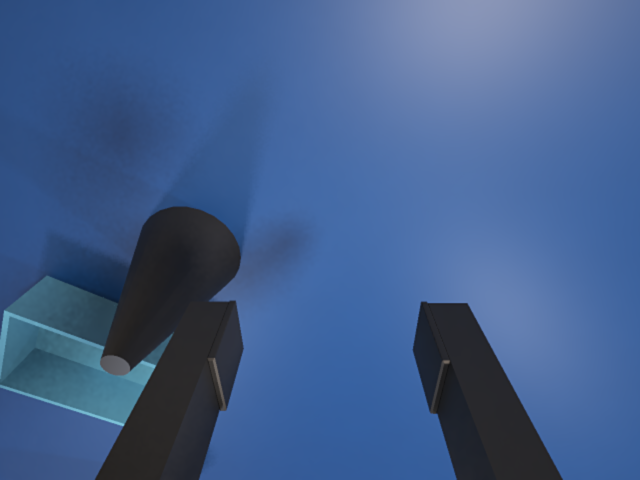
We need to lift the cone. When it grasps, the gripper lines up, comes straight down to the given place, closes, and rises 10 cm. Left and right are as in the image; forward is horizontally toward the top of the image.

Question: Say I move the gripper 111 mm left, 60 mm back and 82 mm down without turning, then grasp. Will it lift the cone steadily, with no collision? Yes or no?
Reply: Yes
